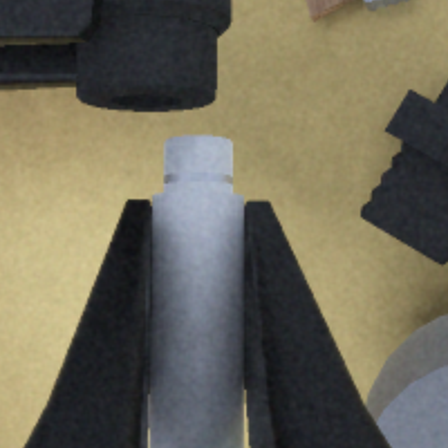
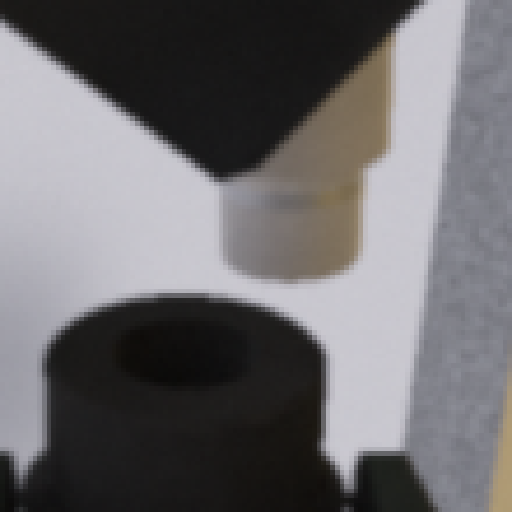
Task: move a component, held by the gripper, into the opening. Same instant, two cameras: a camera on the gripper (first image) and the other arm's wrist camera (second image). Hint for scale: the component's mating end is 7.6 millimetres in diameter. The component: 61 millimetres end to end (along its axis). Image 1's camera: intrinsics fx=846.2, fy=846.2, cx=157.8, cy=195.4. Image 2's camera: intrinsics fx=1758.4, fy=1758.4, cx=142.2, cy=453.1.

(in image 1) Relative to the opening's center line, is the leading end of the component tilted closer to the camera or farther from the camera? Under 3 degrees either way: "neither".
neither

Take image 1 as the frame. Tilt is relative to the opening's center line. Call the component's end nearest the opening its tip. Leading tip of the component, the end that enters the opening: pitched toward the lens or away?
Away

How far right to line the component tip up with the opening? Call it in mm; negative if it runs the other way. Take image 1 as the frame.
-6

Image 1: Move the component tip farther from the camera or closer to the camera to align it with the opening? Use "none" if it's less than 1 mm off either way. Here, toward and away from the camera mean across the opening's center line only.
closer
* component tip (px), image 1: (198, 141)
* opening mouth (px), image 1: (146, 101)
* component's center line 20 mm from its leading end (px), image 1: (197, 322)
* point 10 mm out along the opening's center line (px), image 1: (145, 194)
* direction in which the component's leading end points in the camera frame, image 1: [0.01, -0.99, 0.10]
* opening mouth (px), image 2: (185, 352)
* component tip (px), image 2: (290, 254)
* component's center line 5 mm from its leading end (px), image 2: (290, 165)
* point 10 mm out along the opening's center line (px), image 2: (189, 173)
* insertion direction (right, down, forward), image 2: [0.00, 0.86, 0.52]
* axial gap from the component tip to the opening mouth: 4 mm
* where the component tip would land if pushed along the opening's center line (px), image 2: (287, 316)
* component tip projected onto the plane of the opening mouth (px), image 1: (198, 107)
